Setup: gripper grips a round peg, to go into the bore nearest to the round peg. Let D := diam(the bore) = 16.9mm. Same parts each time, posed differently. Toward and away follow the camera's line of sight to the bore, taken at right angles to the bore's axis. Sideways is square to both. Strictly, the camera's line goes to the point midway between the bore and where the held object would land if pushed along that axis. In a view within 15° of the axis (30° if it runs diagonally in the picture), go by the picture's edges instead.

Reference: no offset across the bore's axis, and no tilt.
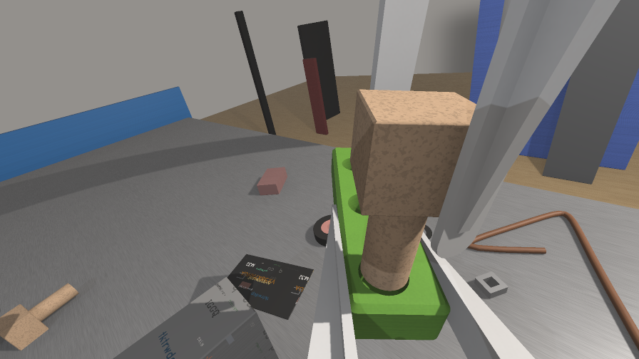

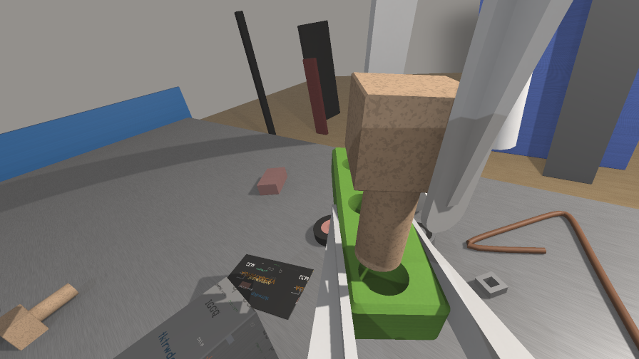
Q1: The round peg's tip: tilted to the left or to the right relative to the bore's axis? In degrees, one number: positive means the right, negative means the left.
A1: 0
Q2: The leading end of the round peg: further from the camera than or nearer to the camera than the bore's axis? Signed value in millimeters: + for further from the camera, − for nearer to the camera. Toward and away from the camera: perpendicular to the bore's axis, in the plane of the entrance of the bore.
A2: 3
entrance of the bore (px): [383, 273]
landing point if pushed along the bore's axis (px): [375, 263]
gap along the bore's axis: 5 mm

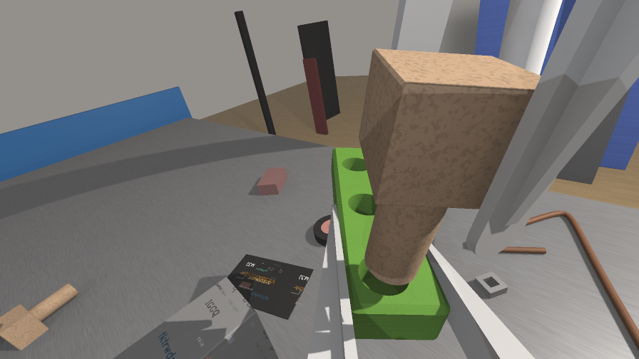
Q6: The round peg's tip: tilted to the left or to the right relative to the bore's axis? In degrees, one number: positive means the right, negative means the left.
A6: -3
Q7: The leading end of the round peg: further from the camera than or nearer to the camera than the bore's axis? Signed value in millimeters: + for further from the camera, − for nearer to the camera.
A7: -4
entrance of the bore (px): [383, 273]
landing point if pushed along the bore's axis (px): [384, 284]
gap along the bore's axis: 11 mm

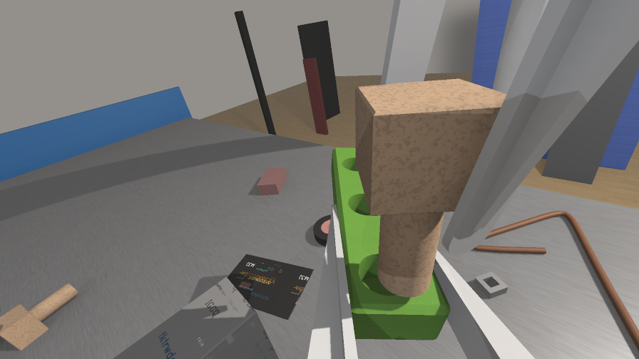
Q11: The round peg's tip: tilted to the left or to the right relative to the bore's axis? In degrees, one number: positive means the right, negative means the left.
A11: 6
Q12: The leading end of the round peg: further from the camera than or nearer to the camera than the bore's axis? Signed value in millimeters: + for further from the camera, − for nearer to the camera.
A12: -2
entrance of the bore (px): [383, 273]
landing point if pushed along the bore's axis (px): [400, 285]
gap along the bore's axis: 5 mm

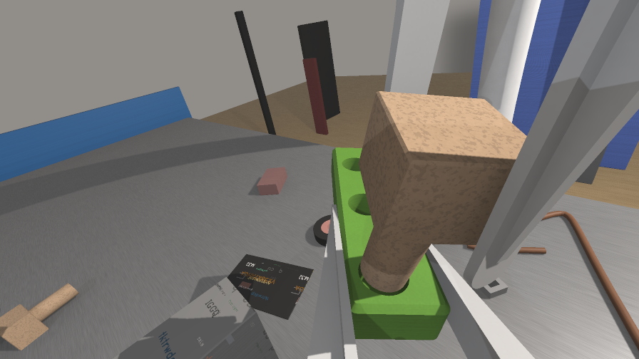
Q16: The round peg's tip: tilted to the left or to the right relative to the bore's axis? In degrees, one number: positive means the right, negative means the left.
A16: -7
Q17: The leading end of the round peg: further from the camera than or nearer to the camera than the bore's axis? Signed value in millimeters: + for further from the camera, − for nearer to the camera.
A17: 0
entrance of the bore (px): [383, 273]
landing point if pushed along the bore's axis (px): [382, 272]
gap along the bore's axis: 2 mm

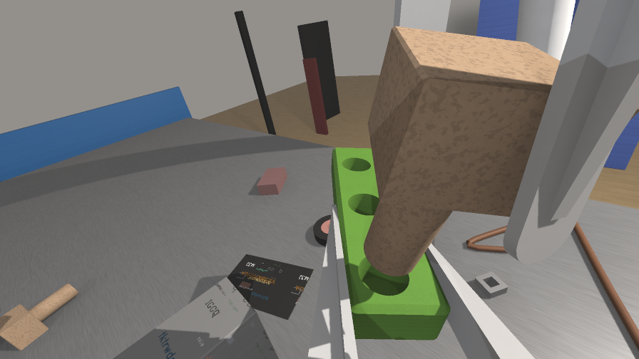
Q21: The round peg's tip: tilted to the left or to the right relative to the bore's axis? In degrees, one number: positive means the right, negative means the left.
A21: -8
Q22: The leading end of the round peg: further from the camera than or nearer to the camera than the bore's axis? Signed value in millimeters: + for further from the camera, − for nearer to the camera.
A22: -4
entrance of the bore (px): [383, 273]
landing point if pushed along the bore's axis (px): [382, 282]
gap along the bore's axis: 14 mm

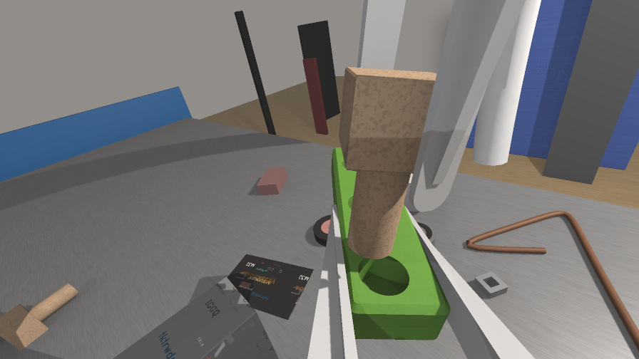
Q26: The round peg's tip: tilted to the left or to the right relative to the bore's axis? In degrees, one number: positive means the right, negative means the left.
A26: 0
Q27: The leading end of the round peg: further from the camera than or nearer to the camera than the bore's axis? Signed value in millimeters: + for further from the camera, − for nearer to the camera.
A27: 6
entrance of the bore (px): [383, 273]
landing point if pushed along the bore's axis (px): [367, 254]
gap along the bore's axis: 6 mm

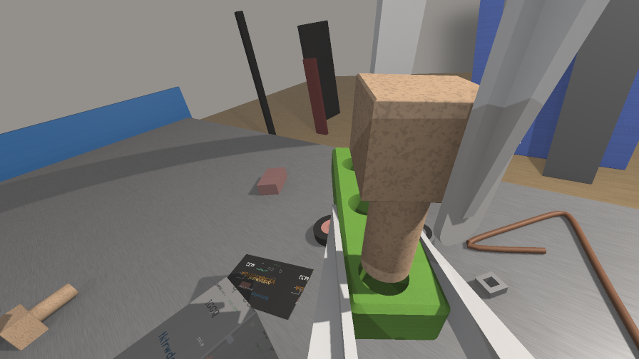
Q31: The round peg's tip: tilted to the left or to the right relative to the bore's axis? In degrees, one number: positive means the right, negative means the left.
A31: 0
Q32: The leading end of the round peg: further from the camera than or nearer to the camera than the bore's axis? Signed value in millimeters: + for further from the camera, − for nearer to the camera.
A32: 0
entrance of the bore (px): [383, 273]
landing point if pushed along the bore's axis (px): [382, 273]
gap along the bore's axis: 6 mm
